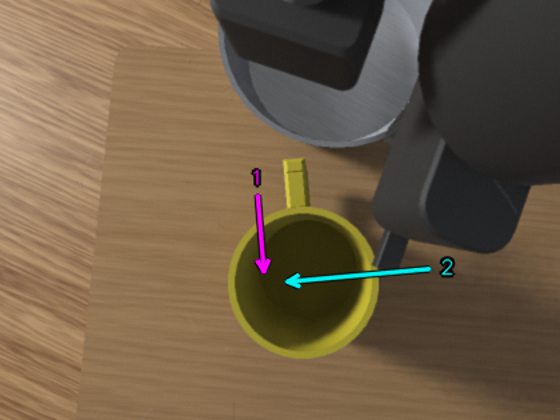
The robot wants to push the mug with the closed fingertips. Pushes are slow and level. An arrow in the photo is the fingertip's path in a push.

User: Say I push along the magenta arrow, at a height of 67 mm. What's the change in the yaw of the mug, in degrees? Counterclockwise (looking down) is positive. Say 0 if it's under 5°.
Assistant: 37
